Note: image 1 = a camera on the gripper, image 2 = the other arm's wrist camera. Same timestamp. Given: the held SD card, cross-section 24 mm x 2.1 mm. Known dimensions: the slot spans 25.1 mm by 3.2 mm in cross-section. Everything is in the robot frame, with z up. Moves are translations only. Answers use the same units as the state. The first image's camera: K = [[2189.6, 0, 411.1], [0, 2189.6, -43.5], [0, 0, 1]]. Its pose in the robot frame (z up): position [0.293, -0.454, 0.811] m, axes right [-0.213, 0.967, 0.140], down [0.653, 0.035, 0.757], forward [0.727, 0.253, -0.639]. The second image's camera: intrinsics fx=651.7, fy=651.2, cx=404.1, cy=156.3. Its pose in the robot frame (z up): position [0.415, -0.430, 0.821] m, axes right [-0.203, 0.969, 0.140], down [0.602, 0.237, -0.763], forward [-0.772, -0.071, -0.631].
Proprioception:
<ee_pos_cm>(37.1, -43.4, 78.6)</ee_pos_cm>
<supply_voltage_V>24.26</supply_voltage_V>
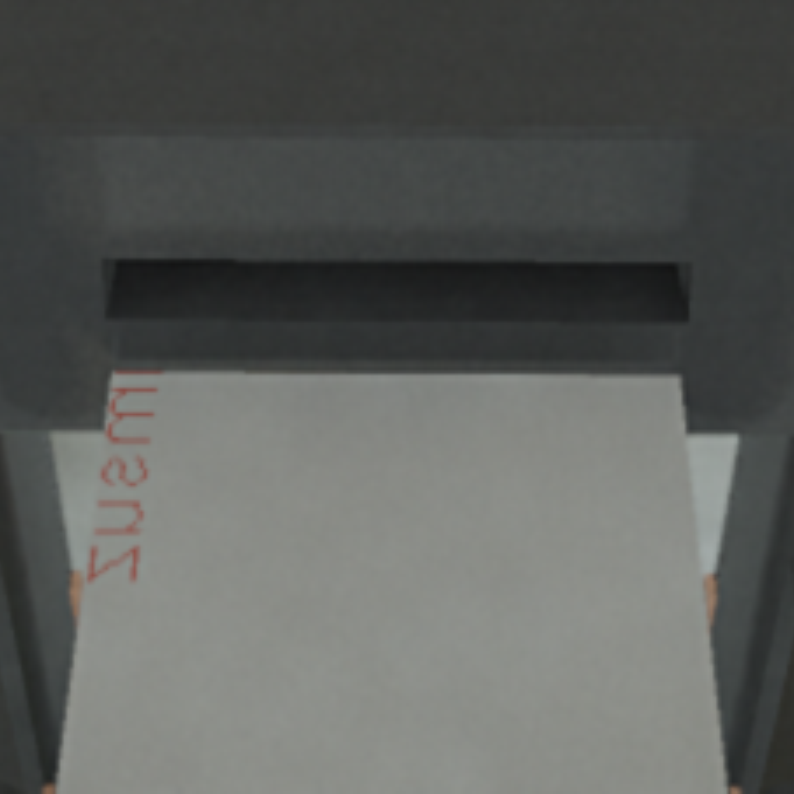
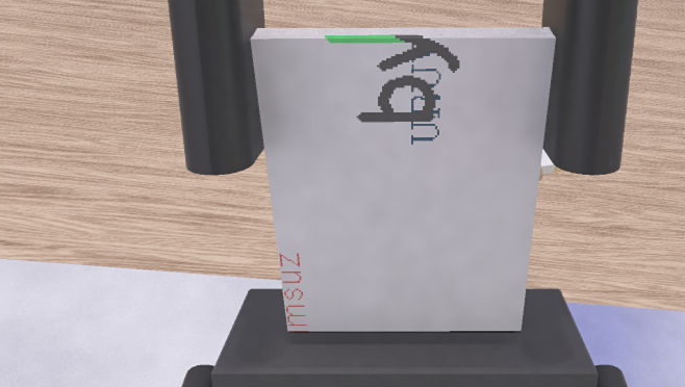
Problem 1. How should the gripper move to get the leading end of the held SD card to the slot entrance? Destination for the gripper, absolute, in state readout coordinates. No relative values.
(36.9, -43.4, 78.3)
